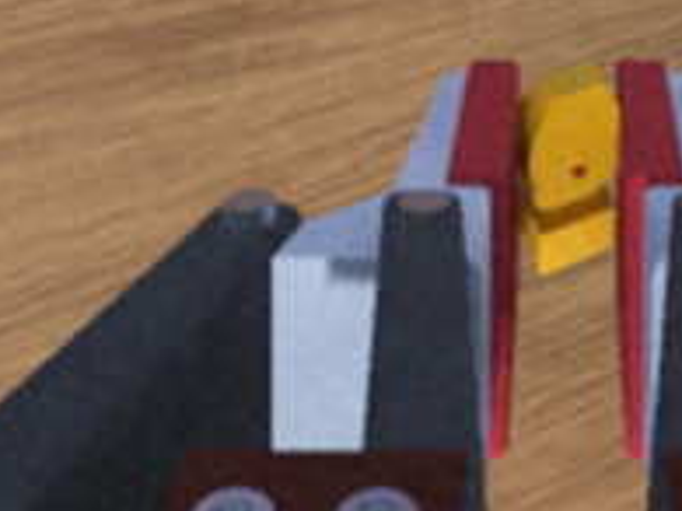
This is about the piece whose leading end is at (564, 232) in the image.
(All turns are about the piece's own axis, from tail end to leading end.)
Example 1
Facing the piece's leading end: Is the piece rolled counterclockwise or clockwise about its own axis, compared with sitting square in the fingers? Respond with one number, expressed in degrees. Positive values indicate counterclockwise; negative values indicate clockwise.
-22.7
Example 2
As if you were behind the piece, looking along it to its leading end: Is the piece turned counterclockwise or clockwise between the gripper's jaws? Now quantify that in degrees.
22.7 degrees counterclockwise
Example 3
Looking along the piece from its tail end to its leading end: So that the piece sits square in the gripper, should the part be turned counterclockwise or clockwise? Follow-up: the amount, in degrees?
22.7 degrees clockwise
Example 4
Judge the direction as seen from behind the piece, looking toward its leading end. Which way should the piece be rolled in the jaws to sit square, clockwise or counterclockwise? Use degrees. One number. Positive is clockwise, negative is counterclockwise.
22.7
